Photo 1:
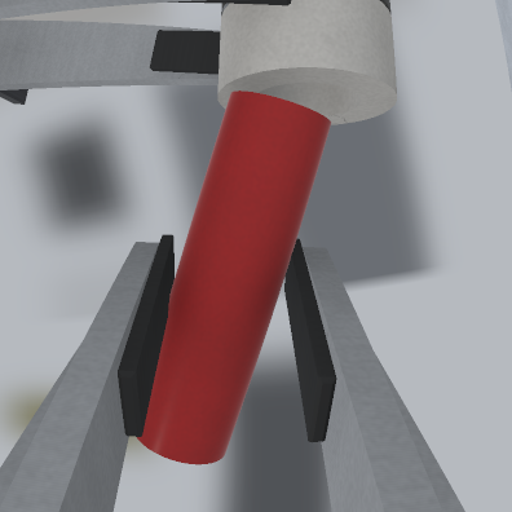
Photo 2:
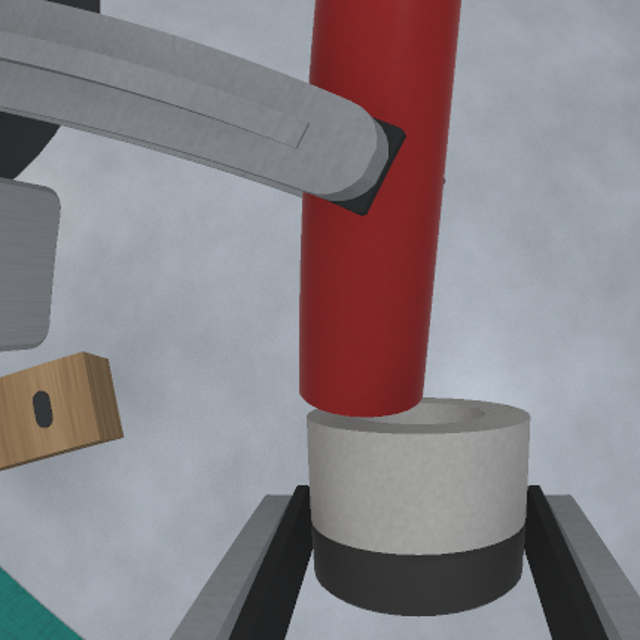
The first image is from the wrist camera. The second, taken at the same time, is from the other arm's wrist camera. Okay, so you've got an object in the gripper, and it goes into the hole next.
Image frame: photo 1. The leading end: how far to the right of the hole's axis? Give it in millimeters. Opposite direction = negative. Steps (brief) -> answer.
Leading end at x=280, y=108, hole at x=307, y=101
Gap along the axis ≈ 4.0 mm
Pushed straight in, it lands at x=281, y=87
Its miss has a component of 26.4 px left
Scale that way ≈ 5.62 px/mm
Offset = 26.4 / 5.62 = 4.7 mm
So: -4.7

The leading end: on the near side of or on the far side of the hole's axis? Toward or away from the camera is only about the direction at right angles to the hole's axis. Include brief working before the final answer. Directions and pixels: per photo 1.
Photo 1: leading end at x=280, y=108, hole at x=307, y=101
Photo 2: leading end at x=361, y=389, hole at x=418, y=412
Let g be the gap along the axis, d the offset away from photo 1's camera, and s the offset to the right in photo 1
s ≈ -4.7 mm
In photo 1 it looks 1.3 mm out along the axis: 0.95 g + 0.32 d + 0.01 s = 1.3
In photo 2 it looks -8.2 mm across the axis (right is positive): 0.99 d + 0.12 s = -8.2
Solving: g = 4.0 mm, d = -7.7 mm
So: near side

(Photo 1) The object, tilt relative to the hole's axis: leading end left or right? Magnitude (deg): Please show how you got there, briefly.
Leading end at x=280, y=108
50 mm back along its center line: x=196, y=383
If it were straight, that would be at x=273, y=409
The difference has a component of 81.2 px left
At about 5.87 px/mm, that's 81.2 / 5.87 = 13.8 mm
Its back end leans asin(13.8 / 50) = 16° that way, so its leading end points right
So: right, 16 deg

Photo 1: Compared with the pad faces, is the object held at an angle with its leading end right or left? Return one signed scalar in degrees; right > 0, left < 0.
15

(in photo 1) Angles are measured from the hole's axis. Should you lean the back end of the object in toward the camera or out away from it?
toward

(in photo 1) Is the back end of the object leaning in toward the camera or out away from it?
away
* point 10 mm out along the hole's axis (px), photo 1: x=307, y=154
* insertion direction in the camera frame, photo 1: [0.03, -0.99, 0.13]
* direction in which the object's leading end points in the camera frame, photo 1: [0.29, -0.96, -0.02]
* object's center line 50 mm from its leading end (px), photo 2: x=386, y=23
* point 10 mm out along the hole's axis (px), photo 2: x=418, y=345
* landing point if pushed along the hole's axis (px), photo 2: x=361, y=416
